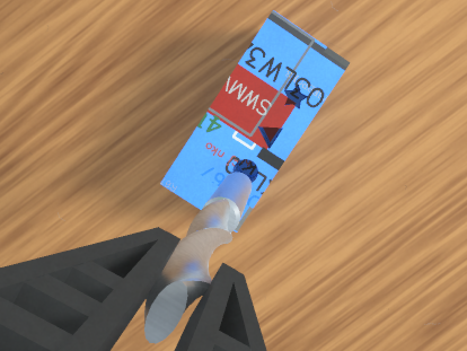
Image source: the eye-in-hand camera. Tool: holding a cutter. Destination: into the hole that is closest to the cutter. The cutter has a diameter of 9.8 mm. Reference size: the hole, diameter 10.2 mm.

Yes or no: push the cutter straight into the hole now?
Yes. It's lined up and straight, so slide it straight in.
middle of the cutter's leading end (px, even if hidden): (237, 185)
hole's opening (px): (245, 171)
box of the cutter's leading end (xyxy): [226, 174, 249, 197]
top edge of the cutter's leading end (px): (237, 174)
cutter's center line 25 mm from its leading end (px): (227, 203)
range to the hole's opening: 17.5 cm
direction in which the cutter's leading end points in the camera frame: [-0.02, -0.09, 1.00]
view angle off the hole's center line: 11.0°
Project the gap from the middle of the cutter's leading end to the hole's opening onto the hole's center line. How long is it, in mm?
Can't tell exactly from nearly end-on: about 25 to 44 mm. A side view would help.
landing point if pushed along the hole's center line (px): (245, 171)
